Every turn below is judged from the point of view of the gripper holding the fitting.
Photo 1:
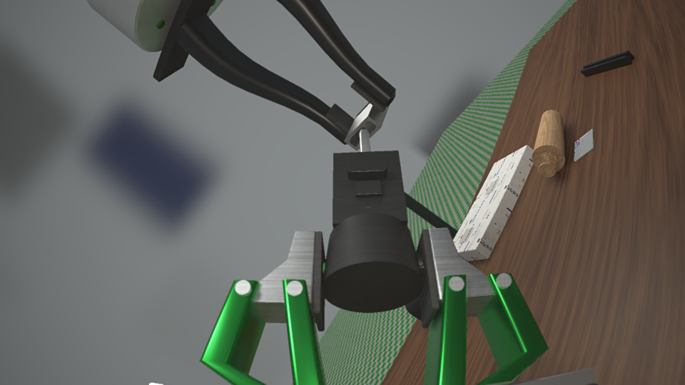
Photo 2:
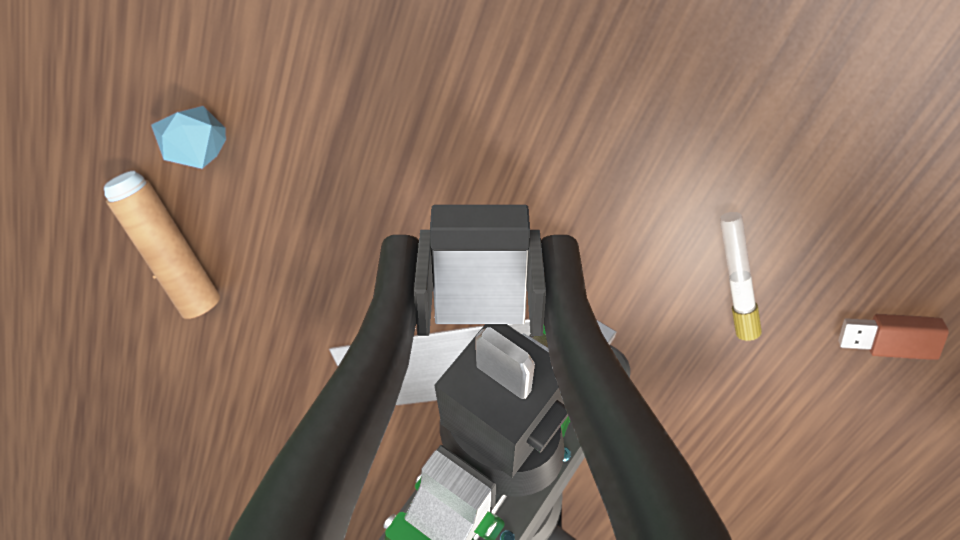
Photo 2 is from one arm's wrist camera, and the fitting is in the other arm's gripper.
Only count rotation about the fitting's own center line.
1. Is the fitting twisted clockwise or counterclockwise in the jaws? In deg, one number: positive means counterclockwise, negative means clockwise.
2
